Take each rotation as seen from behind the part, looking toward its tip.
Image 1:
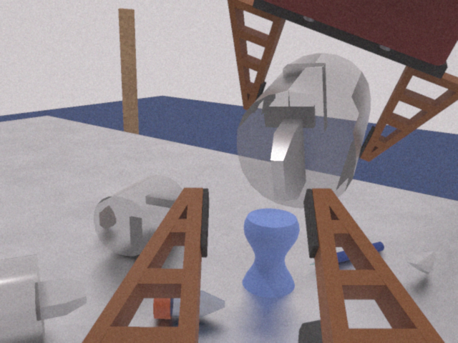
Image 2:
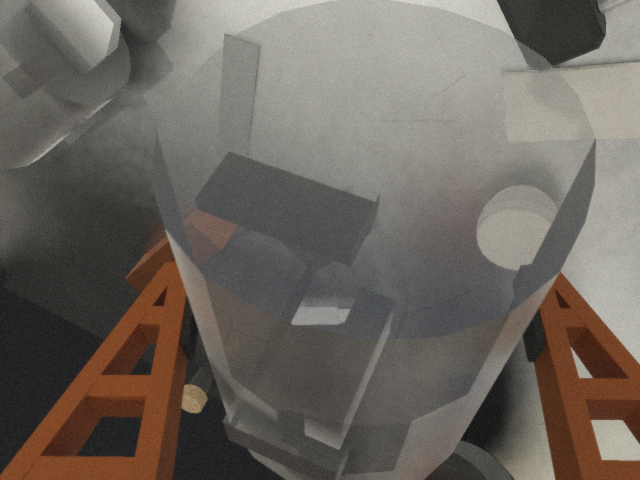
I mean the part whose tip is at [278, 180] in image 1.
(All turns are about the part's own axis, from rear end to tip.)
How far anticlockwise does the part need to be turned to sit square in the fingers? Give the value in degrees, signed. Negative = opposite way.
23.7

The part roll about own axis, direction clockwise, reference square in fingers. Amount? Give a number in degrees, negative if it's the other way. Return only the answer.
23.7
